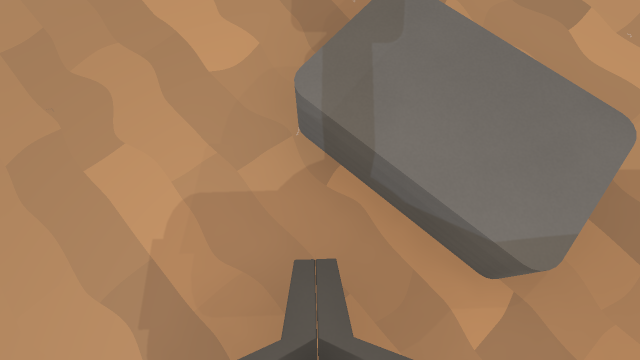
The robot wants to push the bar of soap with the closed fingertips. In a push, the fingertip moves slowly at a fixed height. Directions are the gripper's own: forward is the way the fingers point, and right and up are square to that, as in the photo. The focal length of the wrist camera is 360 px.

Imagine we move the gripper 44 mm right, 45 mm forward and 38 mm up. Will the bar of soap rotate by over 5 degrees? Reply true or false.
true
